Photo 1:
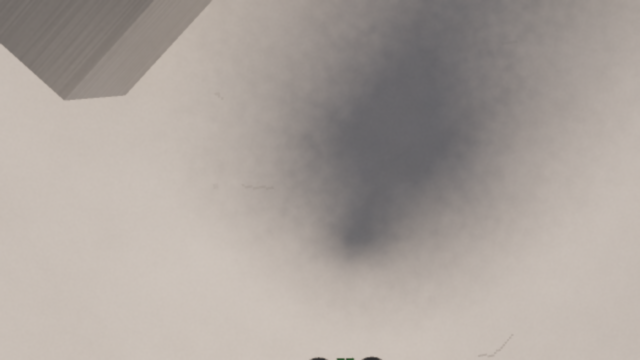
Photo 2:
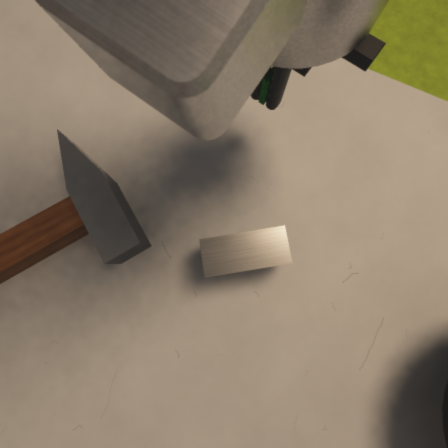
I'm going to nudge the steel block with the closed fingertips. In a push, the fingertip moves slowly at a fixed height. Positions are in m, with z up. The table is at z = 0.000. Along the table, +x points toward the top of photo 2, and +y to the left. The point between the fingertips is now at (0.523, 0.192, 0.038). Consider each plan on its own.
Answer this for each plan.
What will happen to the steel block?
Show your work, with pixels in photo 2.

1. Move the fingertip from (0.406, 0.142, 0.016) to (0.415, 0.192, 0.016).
Center of mass: (243, 252)
Path: (338, 272) to (264, 257)
Looking along the push, its line passes 0.001 m left of the center of mass.
That leaves almost no lever to turn it.
Answer: It slides along with almost no turn.

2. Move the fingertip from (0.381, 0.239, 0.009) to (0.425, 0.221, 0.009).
Center of mass: (243, 252)
Path: (197, 307) to (223, 245)
Looking along the push, its line passes 0.015 m left of the center of mass.
Pushing on the left turns it clockwise.
Answer: It slides, and turns clockwise by about 35° (seen from above).
